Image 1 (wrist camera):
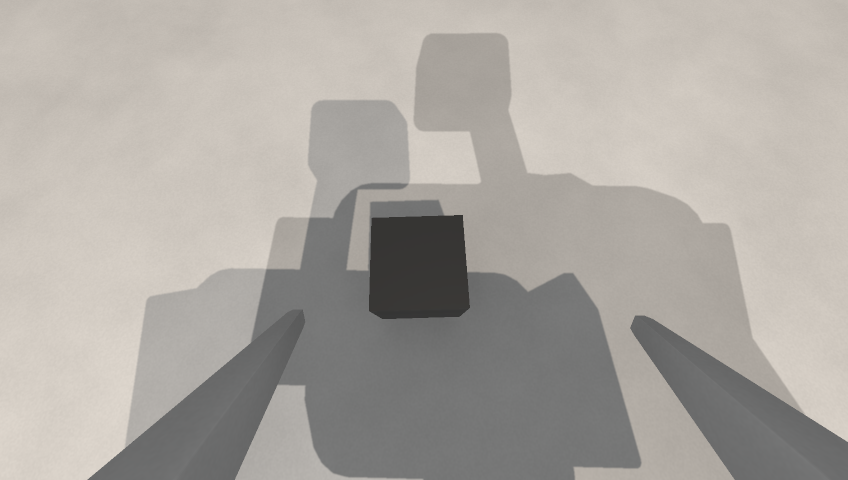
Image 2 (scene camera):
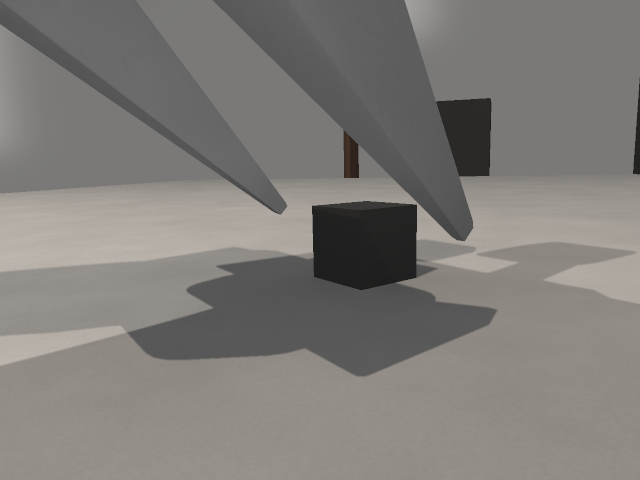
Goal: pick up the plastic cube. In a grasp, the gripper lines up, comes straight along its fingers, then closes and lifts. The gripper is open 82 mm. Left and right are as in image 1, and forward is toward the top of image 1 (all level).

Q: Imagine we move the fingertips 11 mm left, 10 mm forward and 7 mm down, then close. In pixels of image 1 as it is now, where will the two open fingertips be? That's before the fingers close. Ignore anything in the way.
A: (278, 280) and (567, 285)

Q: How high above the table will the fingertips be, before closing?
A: 15 mm

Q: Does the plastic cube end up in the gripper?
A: Yes.

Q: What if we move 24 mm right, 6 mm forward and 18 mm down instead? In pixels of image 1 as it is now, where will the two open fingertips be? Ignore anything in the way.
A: (405, 302) and (671, 307)
